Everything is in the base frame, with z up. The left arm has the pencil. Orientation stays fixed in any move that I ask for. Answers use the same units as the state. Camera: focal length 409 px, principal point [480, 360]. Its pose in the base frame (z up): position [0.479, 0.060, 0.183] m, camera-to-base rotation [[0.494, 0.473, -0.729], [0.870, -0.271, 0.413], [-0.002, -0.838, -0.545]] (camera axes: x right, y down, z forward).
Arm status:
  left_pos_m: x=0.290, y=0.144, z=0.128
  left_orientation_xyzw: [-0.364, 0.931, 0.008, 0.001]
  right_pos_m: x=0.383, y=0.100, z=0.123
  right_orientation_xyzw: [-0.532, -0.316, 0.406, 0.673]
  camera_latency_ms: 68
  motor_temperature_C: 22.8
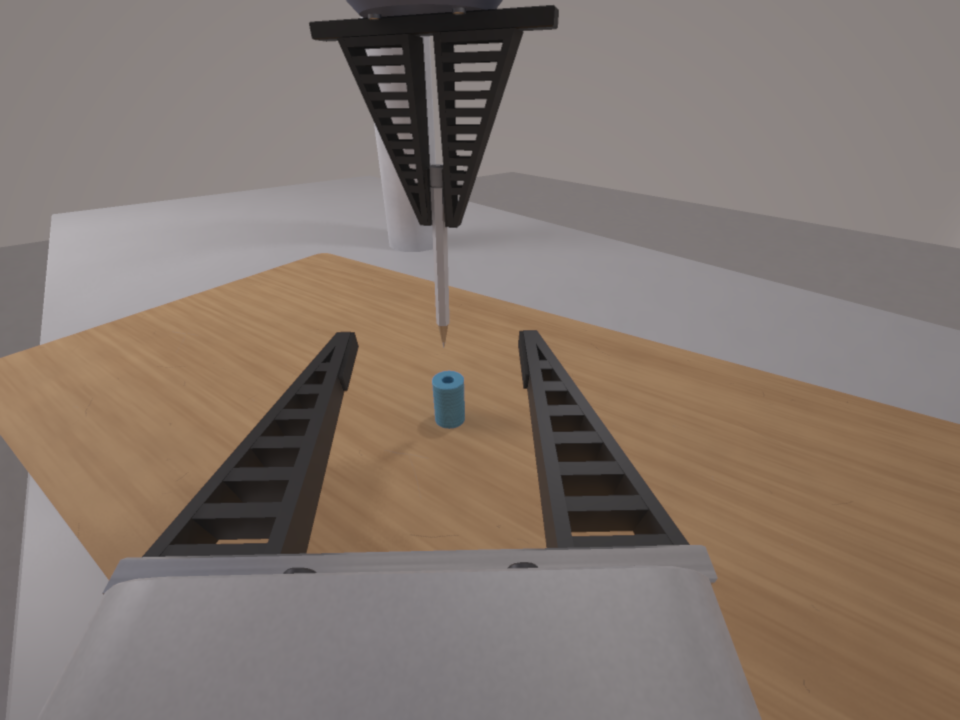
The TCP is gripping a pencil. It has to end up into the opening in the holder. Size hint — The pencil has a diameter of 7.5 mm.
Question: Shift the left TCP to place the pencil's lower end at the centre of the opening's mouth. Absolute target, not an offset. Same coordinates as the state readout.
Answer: x=0.287, y=0.147, z=0.102

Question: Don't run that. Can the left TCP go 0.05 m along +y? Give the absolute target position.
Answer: x=0.290, y=0.194, z=0.128
